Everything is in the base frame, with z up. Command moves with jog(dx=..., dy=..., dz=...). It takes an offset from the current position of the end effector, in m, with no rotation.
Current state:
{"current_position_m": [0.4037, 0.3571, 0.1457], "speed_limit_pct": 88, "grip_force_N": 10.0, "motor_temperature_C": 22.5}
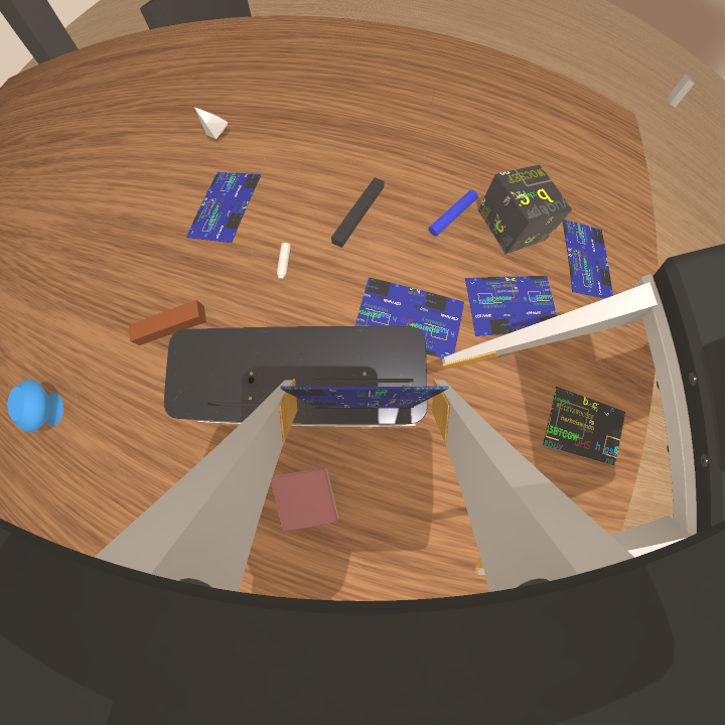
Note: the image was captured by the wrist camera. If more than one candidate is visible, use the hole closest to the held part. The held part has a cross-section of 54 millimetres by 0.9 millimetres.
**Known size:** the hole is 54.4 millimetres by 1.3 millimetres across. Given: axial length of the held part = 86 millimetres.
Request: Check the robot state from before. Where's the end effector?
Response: [0.4037, 0.3571, 0.1457]
